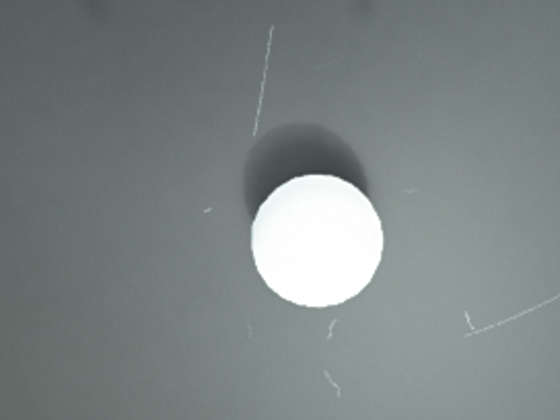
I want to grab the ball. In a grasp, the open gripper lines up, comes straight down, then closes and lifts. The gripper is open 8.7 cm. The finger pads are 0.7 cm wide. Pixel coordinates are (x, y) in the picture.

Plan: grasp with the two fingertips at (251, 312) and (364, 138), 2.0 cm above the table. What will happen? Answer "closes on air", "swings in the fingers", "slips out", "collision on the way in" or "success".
success
